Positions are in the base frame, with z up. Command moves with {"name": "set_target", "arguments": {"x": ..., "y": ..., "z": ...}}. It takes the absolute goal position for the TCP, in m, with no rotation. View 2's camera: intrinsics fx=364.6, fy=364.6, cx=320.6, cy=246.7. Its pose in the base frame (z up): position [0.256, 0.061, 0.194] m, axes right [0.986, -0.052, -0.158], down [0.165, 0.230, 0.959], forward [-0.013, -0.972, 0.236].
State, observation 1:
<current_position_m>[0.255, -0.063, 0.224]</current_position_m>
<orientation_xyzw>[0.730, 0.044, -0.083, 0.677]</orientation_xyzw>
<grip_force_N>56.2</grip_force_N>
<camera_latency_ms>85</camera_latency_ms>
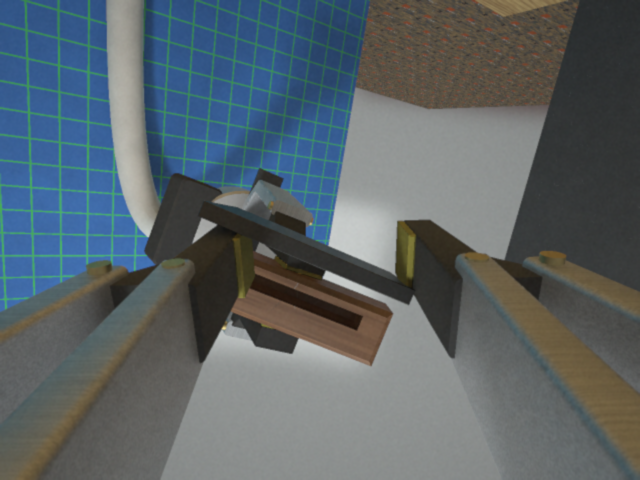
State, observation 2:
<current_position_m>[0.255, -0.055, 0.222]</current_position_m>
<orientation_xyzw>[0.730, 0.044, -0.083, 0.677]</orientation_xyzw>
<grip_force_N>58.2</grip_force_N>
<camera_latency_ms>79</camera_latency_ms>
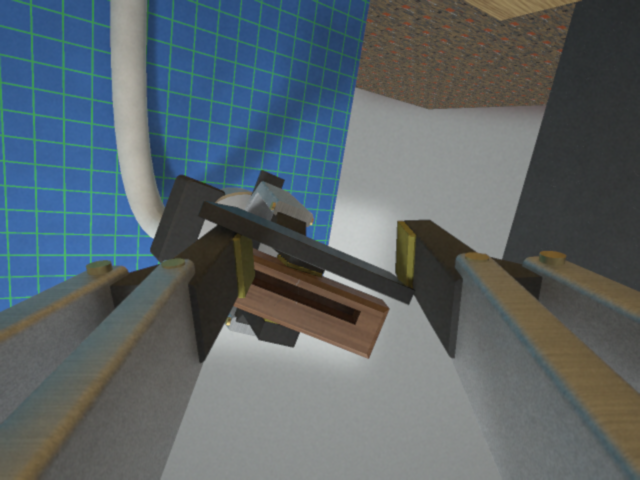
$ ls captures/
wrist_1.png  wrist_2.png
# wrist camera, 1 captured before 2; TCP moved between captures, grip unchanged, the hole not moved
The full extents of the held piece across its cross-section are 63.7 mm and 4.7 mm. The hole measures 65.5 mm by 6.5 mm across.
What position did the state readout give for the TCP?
[0.255, -0.055, 0.222]
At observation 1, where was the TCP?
[0.255, -0.063, 0.224]
